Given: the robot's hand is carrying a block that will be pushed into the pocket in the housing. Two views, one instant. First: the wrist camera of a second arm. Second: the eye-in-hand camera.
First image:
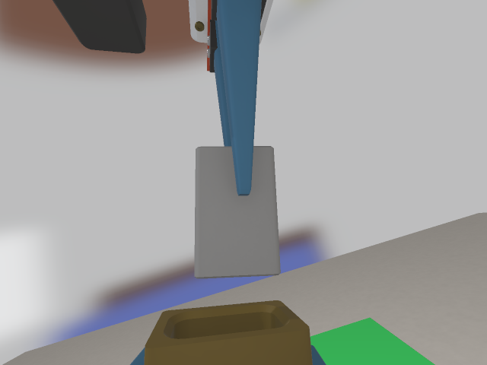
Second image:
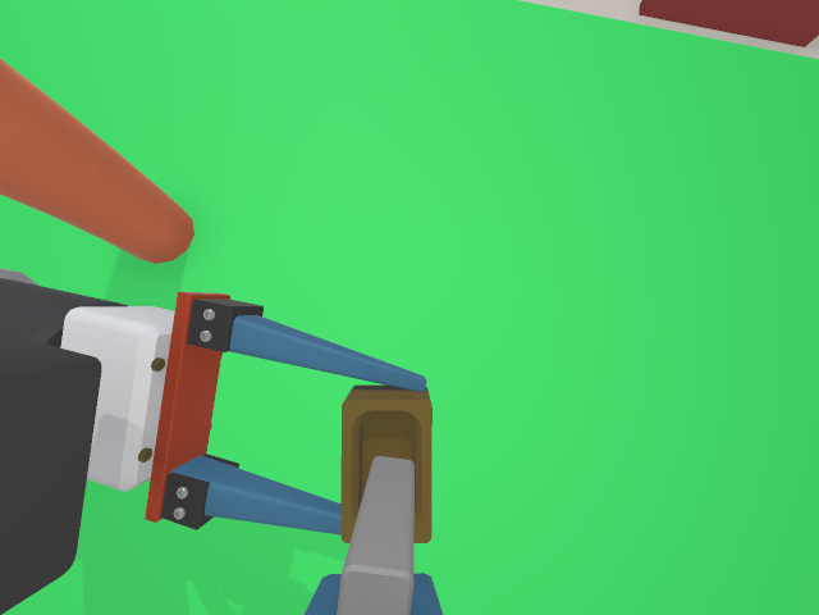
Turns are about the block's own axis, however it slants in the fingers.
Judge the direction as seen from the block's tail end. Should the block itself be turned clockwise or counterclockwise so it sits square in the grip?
counterclockwise
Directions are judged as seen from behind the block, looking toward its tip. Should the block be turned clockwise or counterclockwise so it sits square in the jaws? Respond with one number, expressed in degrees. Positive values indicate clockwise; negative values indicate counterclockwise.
-6
